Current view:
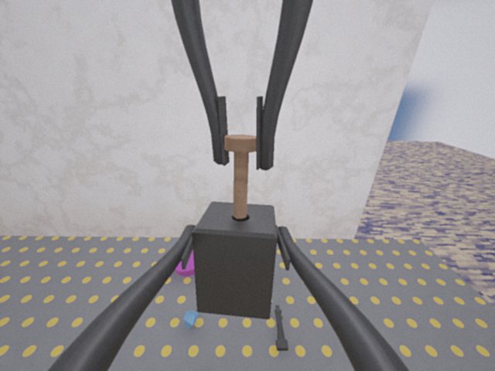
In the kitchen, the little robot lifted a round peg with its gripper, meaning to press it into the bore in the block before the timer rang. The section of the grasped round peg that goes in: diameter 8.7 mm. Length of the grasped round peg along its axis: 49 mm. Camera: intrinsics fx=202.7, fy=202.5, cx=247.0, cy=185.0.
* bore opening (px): [240, 216]
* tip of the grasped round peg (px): [239, 215]
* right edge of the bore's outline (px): [249, 217]
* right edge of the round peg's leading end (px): [245, 215]
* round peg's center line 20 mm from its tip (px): [240, 186]
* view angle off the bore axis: 62 deg
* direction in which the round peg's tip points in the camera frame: [-0.04, 0.94, 0.35]
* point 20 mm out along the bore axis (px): [241, 186]
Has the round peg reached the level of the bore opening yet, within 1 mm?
yes
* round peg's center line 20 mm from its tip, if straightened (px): [240, 185]
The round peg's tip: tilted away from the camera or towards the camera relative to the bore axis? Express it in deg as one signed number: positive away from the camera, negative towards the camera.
1
